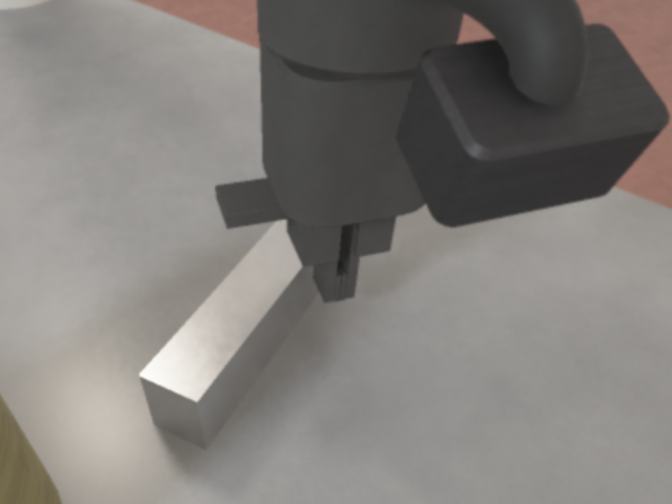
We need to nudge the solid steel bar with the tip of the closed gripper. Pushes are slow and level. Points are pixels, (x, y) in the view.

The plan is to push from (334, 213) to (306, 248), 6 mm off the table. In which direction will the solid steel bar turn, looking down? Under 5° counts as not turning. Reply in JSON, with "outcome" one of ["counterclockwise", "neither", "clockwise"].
{"outcome": "neither"}
